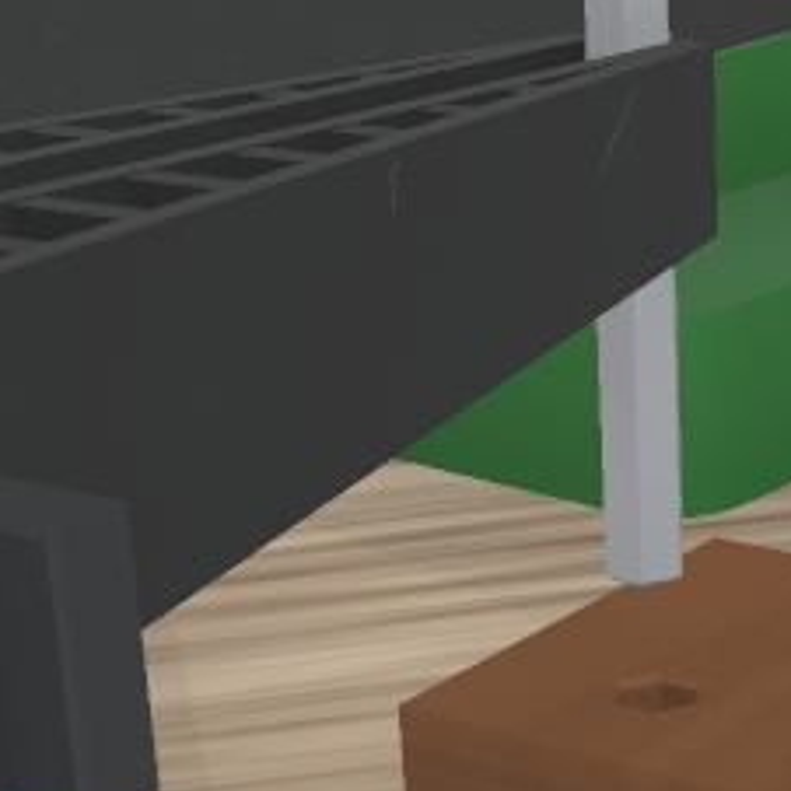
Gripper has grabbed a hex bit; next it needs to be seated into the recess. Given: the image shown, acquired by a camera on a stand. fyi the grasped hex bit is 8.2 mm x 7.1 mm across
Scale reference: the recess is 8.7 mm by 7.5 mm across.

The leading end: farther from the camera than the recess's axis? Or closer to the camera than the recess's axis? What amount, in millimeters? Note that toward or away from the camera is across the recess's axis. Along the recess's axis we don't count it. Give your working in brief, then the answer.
Leading end at (645, 573), recess at (656, 691)
Gap along the axis ≈ 12.0 mm
Pushed straight in, it lands at (649, 689)
Its miss has a component of 2.2 px farther from the camera
Scale that way ≈ 3.95 px/mm
Offset = 2.2 / 3.95 = 0.6 mm
=> Farther, 0.6 mm
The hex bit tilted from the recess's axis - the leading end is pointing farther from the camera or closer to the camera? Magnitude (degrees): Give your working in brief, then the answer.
Leading end at (645, 573)
50 mm back along its center line: (628, 41)
If it were straight, that would be at (627, 42)
The difference has a component of 0.9 px farther from the camera
At about 2.1 px/mm, that's 0.9 / 2.1 = 0.4 mm
Its tail end leans asin(0.4 / 50) = 0° that way
=> 0 degrees
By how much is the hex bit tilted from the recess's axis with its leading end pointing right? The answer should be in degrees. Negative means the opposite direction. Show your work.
Leading end at (645, 573)
50 mm back along its center line: (628, 41)
If it were straight, that would be at (627, 42)
The difference has a component of 1.2 px right
At about 11.3 px/mm, that's 1.2 / 11.3 = 0.1 mm
Its tail end leans asin(0.1 / 50) = 0° that way
=> 0
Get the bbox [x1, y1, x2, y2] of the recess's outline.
[617, 675, 696, 707]
